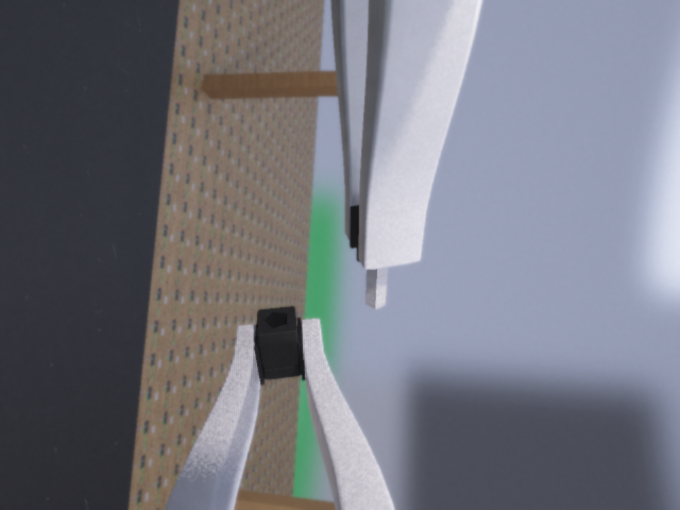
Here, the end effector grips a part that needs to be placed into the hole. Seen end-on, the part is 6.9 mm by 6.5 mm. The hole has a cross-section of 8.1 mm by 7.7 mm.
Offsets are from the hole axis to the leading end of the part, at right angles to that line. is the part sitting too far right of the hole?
yes
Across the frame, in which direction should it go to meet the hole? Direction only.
left
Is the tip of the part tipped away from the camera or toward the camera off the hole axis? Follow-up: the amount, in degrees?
2 degrees toward
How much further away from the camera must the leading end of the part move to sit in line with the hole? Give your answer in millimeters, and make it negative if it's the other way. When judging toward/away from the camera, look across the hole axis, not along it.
-4.6
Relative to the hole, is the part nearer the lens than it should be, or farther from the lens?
Farther
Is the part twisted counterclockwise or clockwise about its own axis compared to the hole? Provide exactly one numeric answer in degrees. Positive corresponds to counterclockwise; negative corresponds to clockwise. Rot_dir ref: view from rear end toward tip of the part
6
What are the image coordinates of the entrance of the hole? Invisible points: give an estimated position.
[276, 319]
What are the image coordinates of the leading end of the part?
[375, 302]
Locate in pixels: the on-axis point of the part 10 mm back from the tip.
[376, 279]
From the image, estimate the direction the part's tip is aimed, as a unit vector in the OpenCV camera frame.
[0.01, 0.82, 0.57]
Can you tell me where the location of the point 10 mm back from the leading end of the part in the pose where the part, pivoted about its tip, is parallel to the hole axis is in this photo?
[376, 279]
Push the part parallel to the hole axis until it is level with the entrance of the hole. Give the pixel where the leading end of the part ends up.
[375, 306]
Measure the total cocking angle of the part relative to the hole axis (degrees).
2
